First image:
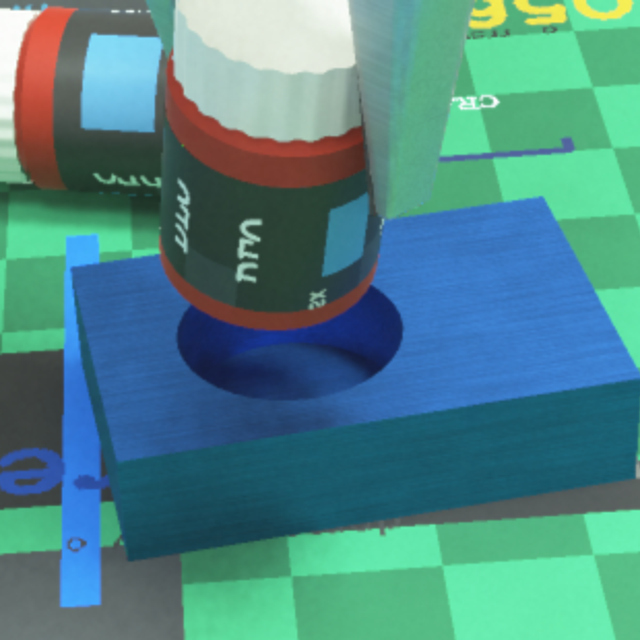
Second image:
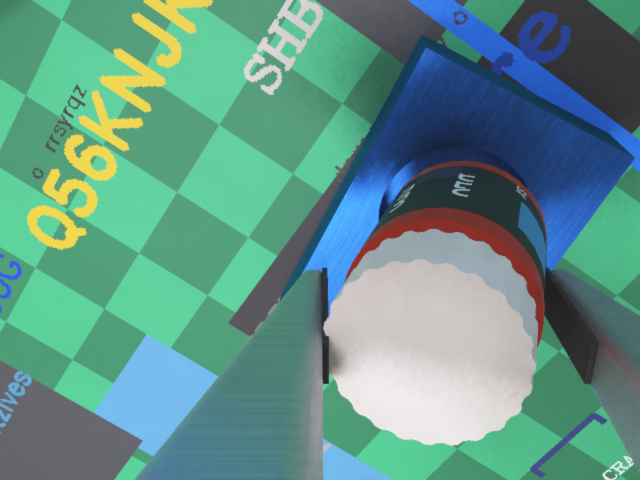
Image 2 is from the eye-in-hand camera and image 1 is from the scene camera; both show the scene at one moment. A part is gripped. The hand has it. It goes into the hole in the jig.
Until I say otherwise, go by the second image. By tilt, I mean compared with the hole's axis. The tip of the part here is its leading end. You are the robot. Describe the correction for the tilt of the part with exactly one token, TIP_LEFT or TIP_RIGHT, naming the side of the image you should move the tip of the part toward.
TIP_LEFT
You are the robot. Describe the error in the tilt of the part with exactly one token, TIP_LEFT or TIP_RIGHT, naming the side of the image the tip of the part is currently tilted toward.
TIP_RIGHT
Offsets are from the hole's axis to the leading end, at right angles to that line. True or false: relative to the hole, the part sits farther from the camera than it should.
False
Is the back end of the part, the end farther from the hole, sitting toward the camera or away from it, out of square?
Toward the camera
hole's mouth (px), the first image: (289, 331)
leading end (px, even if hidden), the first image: (267, 259)
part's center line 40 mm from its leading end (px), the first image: (286, 56)
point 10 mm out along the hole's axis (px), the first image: (287, 279)
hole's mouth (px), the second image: (454, 220)
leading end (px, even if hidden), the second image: (464, 233)
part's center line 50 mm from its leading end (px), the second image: (424, 355)
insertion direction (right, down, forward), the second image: [0.09, -0.42, 0.90]
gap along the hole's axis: 14.7 mm
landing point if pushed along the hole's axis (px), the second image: (458, 208)
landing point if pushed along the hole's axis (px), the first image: (271, 337)
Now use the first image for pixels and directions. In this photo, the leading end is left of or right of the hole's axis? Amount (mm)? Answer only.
left, 2.8 mm
